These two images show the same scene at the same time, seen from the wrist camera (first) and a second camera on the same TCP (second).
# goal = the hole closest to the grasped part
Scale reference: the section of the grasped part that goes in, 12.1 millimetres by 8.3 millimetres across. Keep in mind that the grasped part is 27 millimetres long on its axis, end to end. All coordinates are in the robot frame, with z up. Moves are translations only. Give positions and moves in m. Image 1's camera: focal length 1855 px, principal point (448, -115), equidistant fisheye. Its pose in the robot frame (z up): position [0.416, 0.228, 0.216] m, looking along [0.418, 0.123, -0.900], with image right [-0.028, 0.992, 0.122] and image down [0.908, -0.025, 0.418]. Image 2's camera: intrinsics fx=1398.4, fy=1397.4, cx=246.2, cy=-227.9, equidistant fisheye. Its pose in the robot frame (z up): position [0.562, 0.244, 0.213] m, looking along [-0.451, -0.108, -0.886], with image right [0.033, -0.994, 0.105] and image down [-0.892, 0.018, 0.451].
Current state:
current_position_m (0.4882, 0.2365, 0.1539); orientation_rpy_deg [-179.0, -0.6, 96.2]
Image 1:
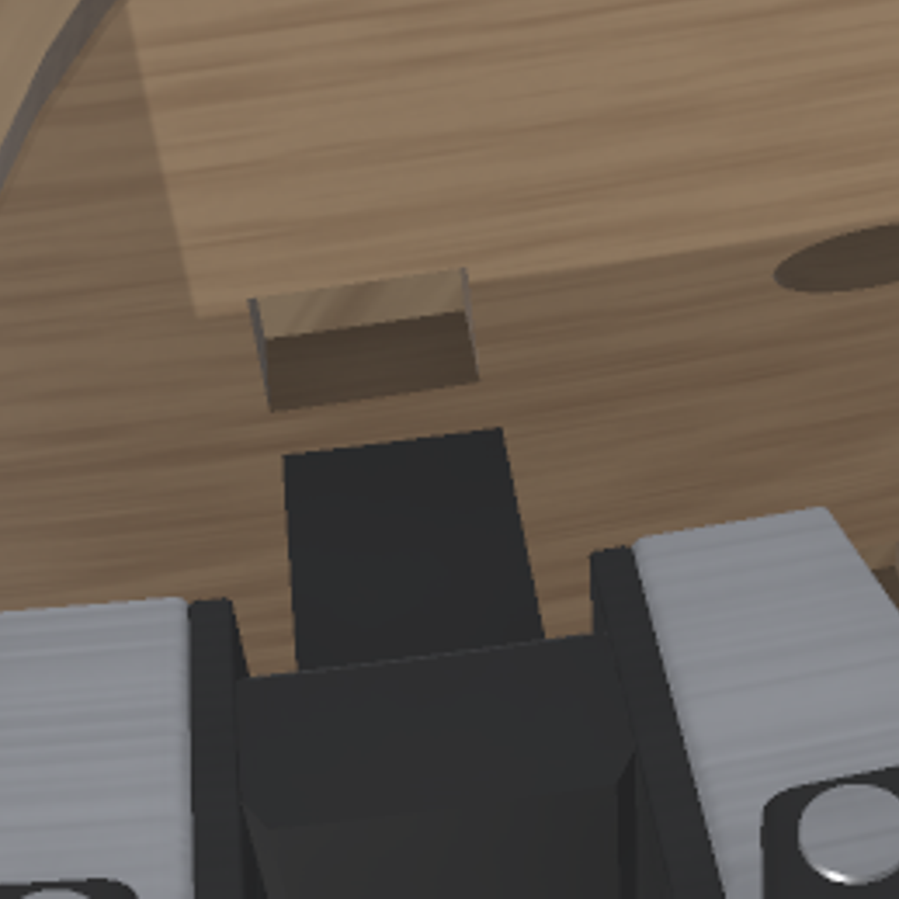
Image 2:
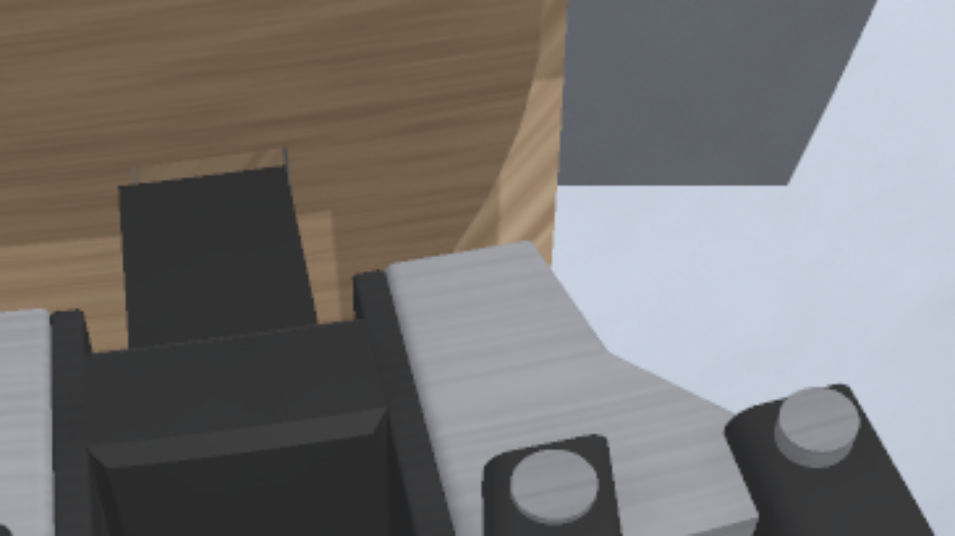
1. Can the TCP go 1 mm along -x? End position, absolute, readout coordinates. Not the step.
(0.4872, 0.2365, 0.1539)
